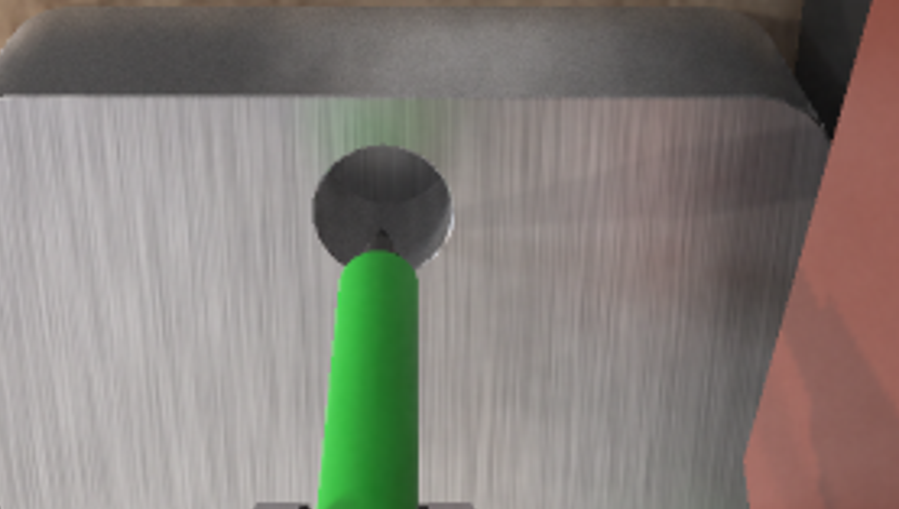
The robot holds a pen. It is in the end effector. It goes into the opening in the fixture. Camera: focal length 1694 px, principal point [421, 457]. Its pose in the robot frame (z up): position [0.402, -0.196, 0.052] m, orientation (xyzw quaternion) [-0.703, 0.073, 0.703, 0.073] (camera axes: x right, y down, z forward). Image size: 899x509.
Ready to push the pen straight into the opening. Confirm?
Yes. It's lined up and straight, so slide it straight in.
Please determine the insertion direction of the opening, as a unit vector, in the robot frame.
[-0.74, 0.68, 0.00]
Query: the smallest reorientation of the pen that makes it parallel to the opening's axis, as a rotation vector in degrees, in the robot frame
[0, 0, 0]
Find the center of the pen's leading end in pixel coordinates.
[381, 232]
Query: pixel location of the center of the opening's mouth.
[383, 212]
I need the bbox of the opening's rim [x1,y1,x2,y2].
[315, 147, 451, 274]
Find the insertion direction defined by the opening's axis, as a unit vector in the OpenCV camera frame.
[0.00, -0.51, 0.86]
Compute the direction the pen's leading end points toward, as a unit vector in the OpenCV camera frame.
[0.00, -0.51, 0.86]
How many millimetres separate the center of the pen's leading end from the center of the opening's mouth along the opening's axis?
0.2 mm
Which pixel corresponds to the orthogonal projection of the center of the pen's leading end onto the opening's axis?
[383, 213]
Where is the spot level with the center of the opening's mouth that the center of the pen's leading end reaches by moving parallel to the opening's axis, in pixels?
[381, 232]
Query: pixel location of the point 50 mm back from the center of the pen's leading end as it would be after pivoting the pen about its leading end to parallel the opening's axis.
[371, 436]
